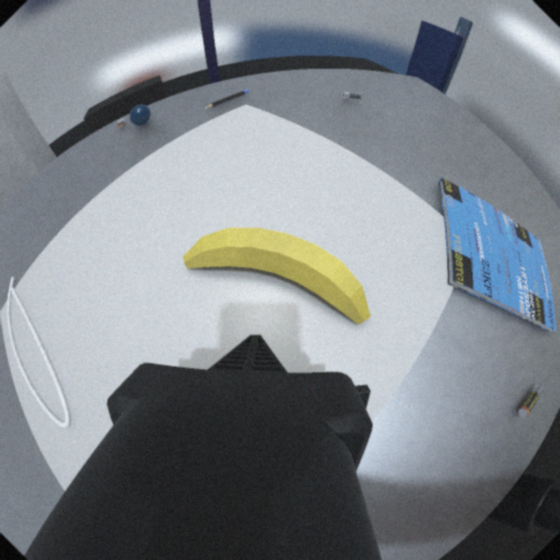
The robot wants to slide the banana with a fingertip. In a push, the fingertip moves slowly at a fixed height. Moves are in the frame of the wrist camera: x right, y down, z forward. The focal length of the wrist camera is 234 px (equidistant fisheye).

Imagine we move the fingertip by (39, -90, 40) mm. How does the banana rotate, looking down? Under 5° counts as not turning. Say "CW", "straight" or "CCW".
CCW

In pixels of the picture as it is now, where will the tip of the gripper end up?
(307, 220)

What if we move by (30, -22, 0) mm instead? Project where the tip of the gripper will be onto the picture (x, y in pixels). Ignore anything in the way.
(300, 307)
